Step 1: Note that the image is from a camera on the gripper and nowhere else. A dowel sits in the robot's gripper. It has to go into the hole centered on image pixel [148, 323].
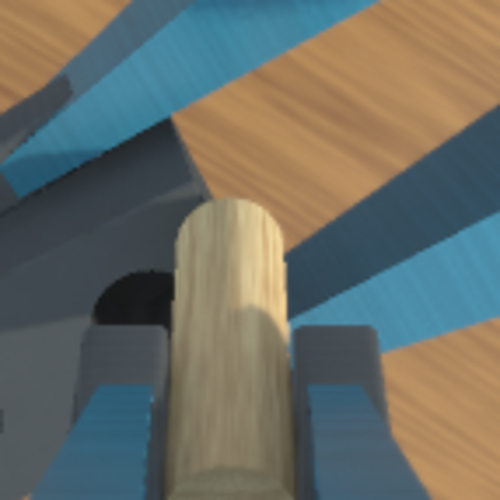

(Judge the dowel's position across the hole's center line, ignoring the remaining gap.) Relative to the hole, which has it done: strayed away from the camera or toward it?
toward
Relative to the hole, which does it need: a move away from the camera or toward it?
away
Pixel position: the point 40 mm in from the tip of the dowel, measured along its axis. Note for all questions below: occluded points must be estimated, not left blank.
[230, 460]
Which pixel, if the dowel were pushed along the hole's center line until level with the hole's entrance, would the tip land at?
[228, 240]
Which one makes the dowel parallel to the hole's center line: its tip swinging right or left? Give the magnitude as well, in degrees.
Left, 10°
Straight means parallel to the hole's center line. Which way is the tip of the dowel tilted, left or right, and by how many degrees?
Right, 10 degrees
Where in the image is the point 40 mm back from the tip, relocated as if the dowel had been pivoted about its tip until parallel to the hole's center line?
[296, 415]
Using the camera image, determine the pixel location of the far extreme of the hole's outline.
[164, 372]
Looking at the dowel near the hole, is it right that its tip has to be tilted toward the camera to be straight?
No
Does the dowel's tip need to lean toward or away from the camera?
It needs to lean away from the camera.
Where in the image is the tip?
[230, 245]
